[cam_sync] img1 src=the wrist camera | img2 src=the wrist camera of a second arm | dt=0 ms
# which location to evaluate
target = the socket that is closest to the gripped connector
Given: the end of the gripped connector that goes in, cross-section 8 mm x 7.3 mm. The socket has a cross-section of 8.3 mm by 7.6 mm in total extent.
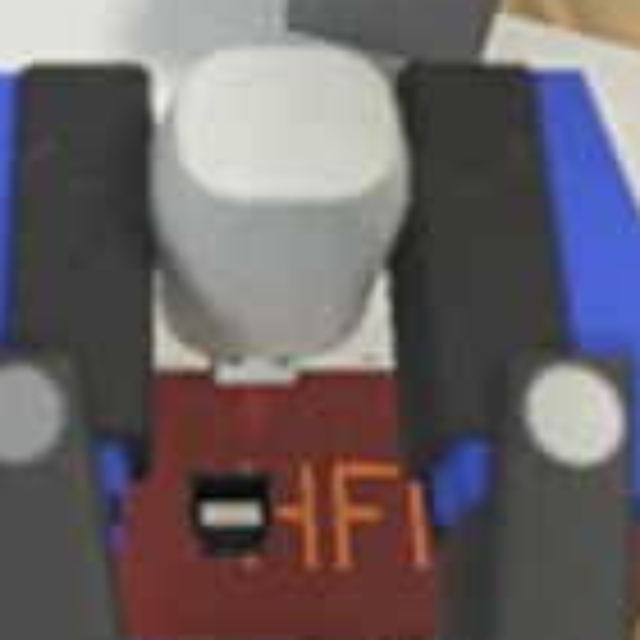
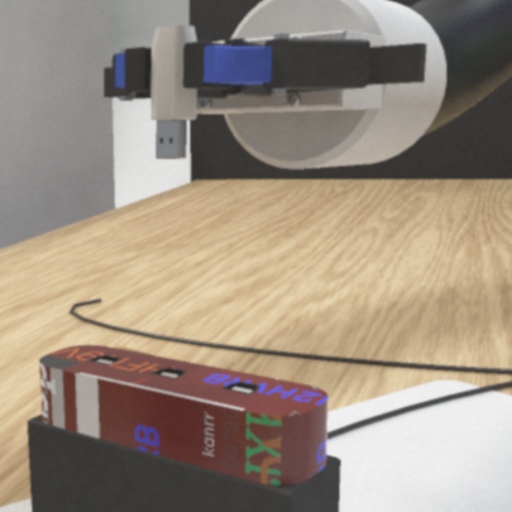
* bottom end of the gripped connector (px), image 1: (253,332)
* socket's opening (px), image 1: (231,512)
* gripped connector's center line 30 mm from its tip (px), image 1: (275,188)
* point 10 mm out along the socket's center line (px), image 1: (234,491)
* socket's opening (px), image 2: (170,372)
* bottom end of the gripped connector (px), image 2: (172,158)
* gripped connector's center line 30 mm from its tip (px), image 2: (174,60)
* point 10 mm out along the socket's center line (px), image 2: (169,343)
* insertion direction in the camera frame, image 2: [0.05, 0.97, 0.24]
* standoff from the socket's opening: 70.2 mm
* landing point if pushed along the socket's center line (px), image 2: (175,370)
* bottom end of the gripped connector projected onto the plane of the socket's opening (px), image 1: (230,537)
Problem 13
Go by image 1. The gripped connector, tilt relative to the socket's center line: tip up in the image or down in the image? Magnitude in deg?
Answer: up, 3°
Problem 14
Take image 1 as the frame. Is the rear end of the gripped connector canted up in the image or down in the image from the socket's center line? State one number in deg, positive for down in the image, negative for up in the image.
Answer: 3
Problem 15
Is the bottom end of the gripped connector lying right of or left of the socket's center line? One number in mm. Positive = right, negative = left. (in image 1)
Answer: -0.2
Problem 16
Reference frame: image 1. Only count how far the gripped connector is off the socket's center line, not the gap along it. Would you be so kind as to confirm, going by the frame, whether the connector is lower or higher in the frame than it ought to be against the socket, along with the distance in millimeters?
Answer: Lower, 2.7 mm
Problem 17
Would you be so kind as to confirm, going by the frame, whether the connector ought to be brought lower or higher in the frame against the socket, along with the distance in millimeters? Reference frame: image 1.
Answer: Higher, 2.7 mm
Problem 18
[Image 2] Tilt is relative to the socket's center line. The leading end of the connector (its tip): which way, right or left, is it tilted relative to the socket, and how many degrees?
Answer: Left, 2°
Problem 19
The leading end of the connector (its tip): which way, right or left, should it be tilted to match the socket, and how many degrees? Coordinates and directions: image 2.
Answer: Right, 2°
